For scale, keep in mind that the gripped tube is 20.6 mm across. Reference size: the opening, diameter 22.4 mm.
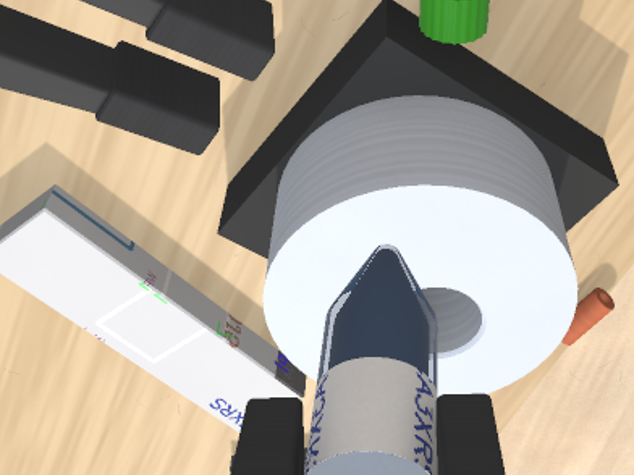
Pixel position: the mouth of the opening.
[434, 324]
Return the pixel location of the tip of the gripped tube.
[386, 253]
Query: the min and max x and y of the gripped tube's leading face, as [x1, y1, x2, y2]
[373, 244, 399, 262]
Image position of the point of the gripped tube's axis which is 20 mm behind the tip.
[381, 331]
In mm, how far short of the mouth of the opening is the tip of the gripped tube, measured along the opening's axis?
11 mm
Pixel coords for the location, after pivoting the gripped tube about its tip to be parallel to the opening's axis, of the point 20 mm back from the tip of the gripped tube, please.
[387, 331]
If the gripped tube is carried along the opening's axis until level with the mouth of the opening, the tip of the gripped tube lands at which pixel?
[386, 215]
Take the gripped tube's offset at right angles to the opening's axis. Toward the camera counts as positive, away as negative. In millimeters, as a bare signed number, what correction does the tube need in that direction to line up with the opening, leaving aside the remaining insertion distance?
-34
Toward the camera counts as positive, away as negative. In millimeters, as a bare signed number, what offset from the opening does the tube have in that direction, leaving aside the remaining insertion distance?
34
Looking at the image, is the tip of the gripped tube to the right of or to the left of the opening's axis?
left
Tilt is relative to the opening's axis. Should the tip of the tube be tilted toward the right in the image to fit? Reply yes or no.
no
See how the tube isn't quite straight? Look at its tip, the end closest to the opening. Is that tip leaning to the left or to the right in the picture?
Right
